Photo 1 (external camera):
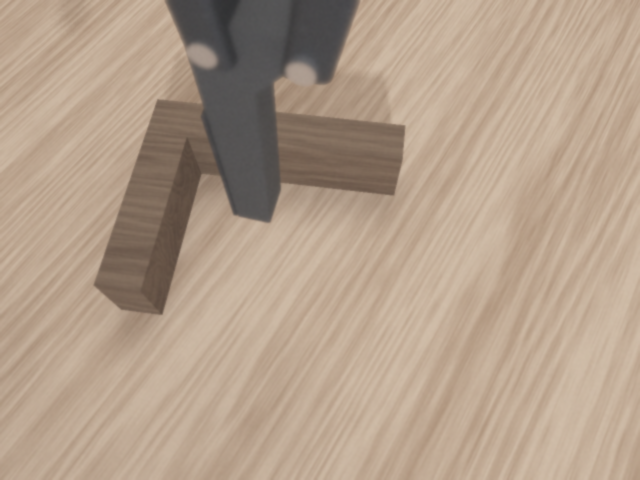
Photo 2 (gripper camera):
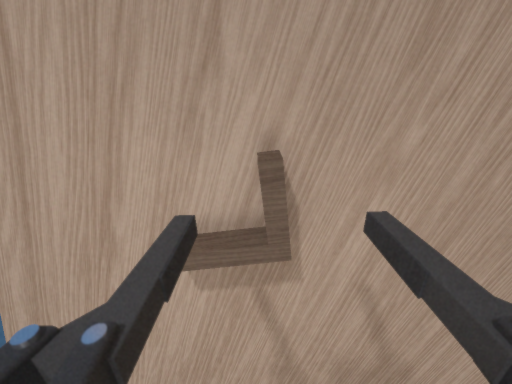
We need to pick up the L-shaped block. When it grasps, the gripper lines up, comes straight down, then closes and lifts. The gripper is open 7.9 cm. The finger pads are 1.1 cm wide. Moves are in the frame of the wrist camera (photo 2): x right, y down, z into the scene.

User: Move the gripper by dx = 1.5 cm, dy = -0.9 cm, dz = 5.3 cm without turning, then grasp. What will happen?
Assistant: It's held firmly, and lifts cleanly.
